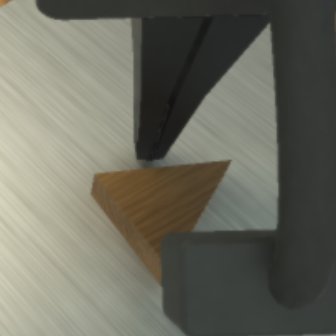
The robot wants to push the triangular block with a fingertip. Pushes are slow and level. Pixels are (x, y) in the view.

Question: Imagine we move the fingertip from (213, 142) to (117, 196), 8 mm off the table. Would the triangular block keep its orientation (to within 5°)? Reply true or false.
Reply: false
